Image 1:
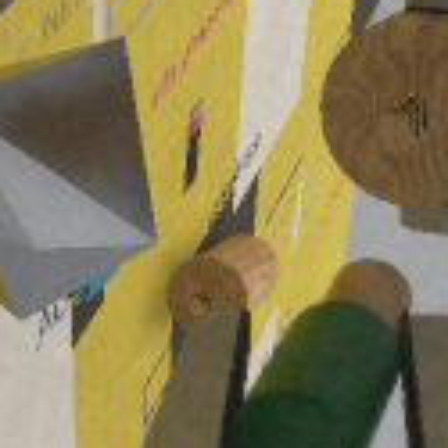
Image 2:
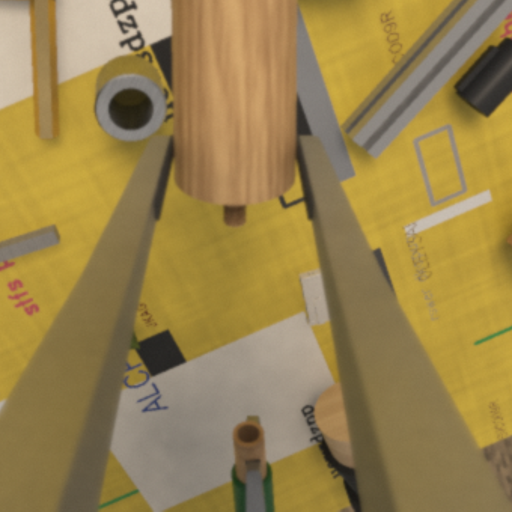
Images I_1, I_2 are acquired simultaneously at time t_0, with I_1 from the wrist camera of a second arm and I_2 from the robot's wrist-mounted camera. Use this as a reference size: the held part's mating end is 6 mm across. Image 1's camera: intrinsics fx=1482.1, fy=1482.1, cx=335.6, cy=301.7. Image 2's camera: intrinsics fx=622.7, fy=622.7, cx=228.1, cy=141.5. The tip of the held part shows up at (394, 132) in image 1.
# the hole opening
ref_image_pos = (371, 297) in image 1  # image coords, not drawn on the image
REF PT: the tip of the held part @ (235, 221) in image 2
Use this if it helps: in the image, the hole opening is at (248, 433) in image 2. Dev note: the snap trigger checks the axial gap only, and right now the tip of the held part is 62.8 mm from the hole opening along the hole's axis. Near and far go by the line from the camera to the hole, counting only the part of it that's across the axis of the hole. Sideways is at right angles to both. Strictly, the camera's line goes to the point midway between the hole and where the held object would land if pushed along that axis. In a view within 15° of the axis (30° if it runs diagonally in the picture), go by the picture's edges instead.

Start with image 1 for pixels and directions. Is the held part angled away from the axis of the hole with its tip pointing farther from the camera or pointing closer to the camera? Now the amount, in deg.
closer, 2 deg

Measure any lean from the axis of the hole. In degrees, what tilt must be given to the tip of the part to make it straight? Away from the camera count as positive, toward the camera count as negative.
+2°

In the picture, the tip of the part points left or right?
left

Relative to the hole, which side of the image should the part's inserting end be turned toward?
Right

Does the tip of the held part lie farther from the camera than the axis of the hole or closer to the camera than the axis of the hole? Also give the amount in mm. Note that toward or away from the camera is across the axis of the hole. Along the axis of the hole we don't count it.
farther, 4.5 mm

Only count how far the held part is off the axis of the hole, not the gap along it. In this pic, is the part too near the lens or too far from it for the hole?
Too far
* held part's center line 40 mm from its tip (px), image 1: (444, 82)
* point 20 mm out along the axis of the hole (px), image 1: (403, 233)
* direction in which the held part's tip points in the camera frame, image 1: [-0.25, 0.32, -0.92]
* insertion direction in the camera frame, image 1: [-0.21, 0.38, -0.90]
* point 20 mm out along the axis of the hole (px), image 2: (243, 377)
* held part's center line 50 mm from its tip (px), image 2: (234, 28)
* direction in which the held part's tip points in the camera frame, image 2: [0.01, 0.91, 0.41]
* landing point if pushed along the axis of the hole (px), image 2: (250, 409)
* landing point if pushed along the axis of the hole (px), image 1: (292, 295)

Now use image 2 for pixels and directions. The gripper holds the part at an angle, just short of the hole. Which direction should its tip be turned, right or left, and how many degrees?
Right, 4 degrees

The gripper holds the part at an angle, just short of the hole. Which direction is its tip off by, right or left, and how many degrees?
Left, 4 degrees
